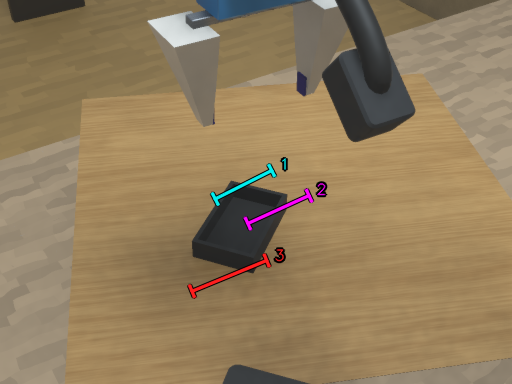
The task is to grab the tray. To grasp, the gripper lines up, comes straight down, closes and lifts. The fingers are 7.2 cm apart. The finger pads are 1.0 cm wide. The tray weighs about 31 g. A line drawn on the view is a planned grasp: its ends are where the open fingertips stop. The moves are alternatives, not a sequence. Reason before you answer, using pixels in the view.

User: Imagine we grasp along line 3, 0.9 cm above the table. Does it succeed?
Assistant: Open fingertips: (192, 291) and (266, 260)
Way in: clear.
The fingers overlap it by 1.0 cm from their tips.
They only catch its edge, so the first finger pushes it aside.
Answer: No.

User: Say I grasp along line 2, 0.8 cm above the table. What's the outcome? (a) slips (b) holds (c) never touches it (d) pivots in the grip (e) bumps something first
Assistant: Open fingertips: (247, 223) and (308, 195)
Way in: clear.
The fingers overlap it by 1.1 cm from their tips.
Width at the pads: 1.9 cm
Once gripped, the pads press on it about 20° from head-on.
Weight: about 31 g
Center of mass: (241, 226), 4.7 cm horizontally from the middle of where it's gripped
The pads can hold that.
Answer: b
